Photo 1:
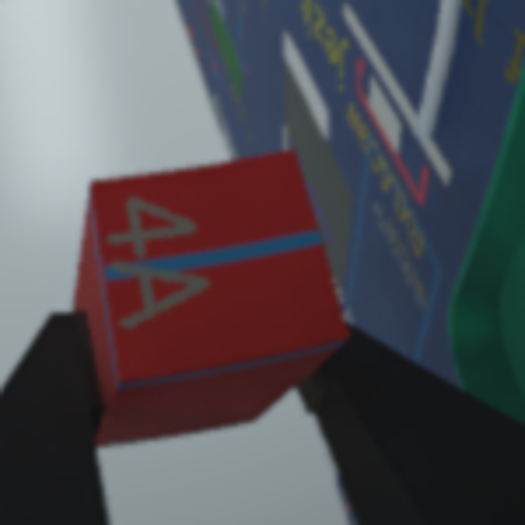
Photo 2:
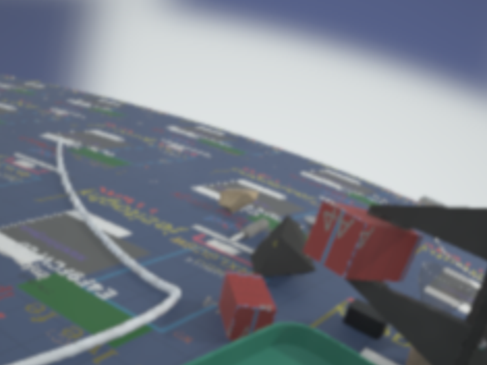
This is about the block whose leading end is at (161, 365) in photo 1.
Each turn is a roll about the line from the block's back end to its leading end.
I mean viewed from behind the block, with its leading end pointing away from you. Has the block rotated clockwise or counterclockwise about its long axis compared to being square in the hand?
counterclockwise
